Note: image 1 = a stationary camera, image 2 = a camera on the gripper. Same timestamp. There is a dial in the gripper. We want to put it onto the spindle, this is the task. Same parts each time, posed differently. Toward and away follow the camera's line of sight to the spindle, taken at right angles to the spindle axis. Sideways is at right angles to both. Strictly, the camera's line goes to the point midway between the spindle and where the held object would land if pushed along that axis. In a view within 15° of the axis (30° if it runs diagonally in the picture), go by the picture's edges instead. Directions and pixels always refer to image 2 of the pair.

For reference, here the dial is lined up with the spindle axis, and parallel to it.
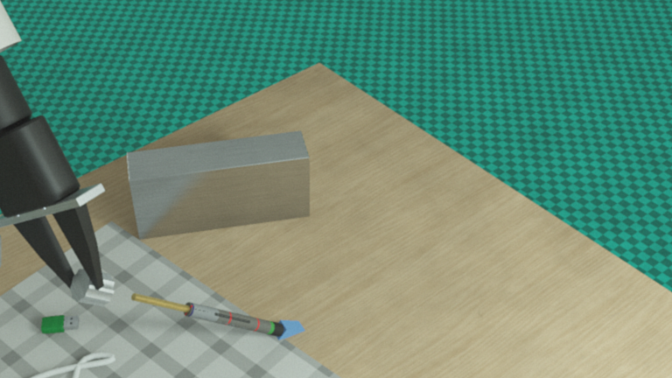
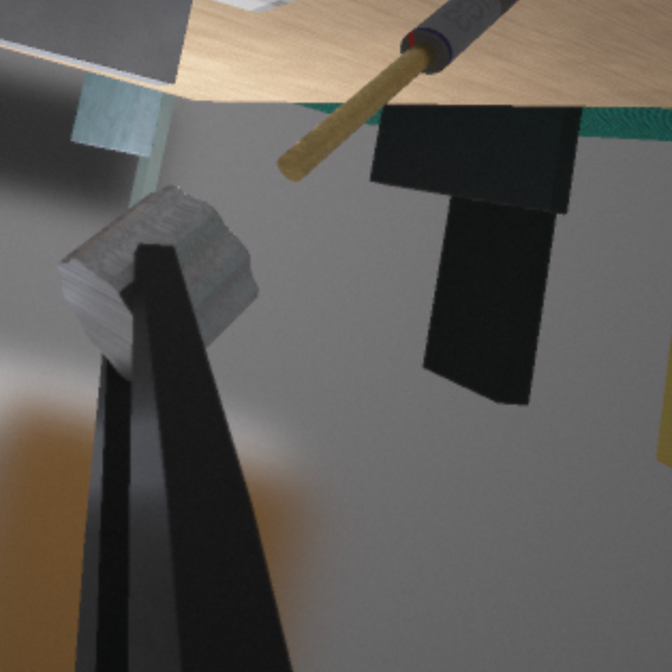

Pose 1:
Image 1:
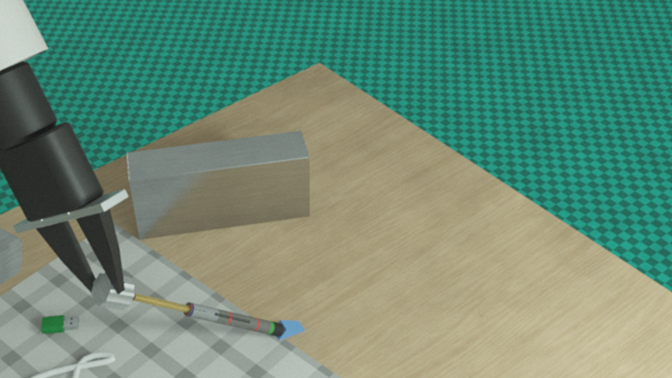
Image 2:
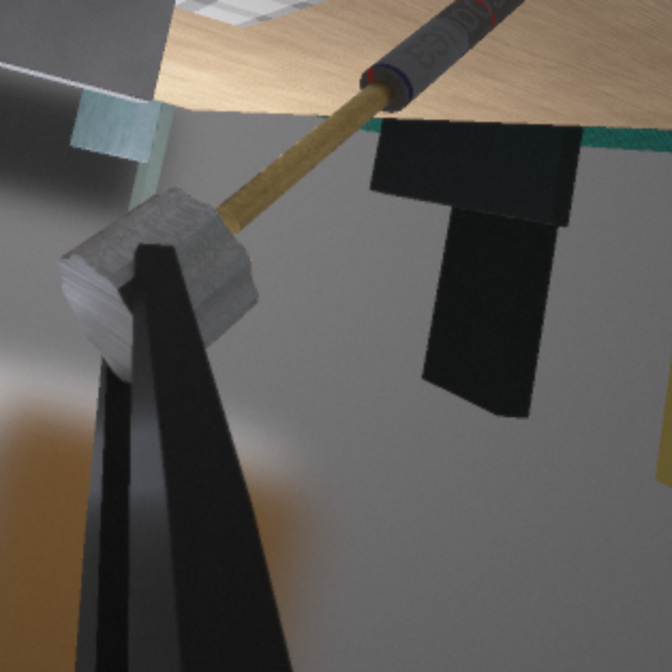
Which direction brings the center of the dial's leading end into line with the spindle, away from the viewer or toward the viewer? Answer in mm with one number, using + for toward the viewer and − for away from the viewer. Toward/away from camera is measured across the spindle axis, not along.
-0.2
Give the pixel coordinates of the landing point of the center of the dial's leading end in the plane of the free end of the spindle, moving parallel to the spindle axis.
[231, 225]
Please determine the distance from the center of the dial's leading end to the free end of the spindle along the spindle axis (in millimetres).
7.7

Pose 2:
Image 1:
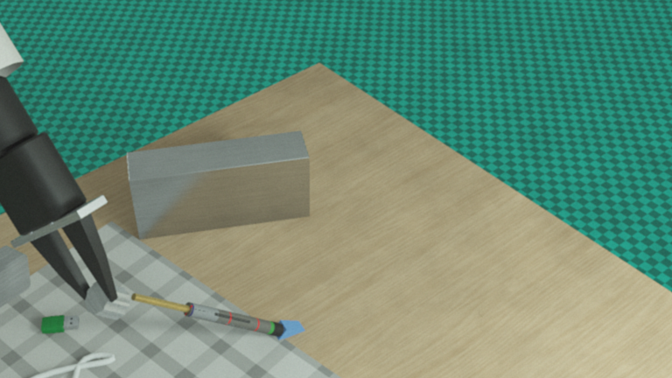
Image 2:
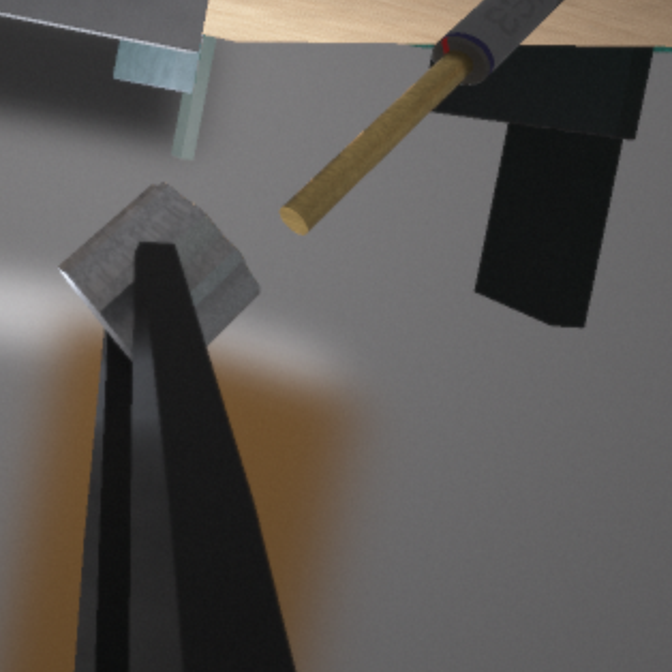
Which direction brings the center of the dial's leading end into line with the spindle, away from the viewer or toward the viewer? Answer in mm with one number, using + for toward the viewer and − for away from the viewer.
+1.5
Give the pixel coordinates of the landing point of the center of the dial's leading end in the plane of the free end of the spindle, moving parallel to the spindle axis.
[258, 190]
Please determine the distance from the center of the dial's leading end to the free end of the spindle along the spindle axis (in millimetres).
13.1
